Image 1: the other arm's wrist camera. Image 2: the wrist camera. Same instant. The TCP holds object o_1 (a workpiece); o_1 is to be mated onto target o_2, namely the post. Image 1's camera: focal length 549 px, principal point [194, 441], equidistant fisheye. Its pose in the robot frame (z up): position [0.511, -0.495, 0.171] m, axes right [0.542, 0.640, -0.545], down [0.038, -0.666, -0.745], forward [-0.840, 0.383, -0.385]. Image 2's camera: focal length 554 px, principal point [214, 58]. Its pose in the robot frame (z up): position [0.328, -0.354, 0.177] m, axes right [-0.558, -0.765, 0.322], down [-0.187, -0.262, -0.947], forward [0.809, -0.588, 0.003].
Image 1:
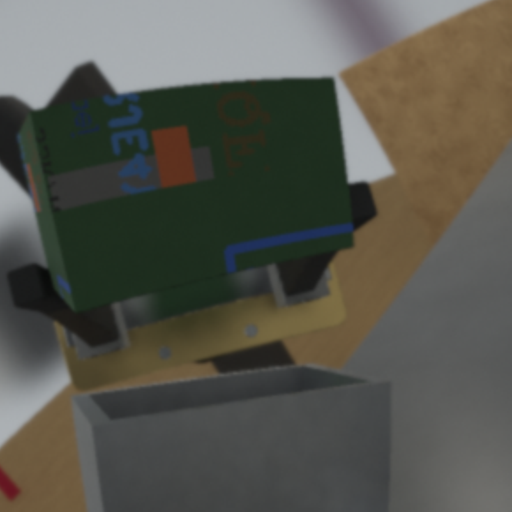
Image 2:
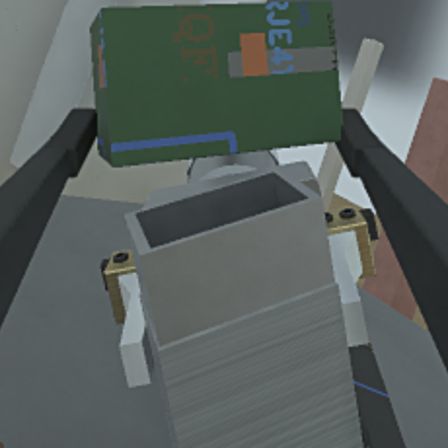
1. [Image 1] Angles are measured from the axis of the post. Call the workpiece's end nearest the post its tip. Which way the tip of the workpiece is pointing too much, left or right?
It points too much to the right.
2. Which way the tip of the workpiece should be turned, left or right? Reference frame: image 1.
It should be turned to the left.
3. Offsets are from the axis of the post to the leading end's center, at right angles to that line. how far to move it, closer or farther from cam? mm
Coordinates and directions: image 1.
closer, 15.2 mm
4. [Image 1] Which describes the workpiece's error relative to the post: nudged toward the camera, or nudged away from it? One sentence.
It's nudged away from the camera.
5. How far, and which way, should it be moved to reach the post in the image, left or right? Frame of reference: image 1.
3.4 mm right
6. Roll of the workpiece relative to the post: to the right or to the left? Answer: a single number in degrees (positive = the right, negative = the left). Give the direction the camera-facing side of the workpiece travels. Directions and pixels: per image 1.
1
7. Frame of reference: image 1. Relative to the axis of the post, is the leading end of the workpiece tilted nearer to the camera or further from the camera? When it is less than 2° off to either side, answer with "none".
further
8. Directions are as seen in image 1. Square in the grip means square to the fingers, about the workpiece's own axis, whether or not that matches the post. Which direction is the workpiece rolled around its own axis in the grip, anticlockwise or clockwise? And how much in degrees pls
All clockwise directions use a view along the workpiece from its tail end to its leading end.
anticlockwise, 17°
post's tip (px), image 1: [225, 387]
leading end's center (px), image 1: [196, 264]
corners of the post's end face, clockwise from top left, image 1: [70, 395], [311, 363], [391, 381], [91, 425]
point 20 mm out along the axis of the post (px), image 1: [216, 263]
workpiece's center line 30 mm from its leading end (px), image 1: [168, 106]
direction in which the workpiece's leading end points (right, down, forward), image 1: [0.16, 0.86, 0.48]
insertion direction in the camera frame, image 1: [0.08, 0.96, 0.27]
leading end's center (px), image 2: [215, 148]
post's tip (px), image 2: [219, 206]
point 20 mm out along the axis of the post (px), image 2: [205, 134]
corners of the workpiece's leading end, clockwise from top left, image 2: [98, 155], [289, 134], [345, 141], [112, 168]
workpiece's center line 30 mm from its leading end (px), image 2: [205, 20]
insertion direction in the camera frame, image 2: [0.17, 0.97, 0.16]
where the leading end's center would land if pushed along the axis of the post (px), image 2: [231, 231]
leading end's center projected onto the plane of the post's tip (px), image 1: [205, 374]
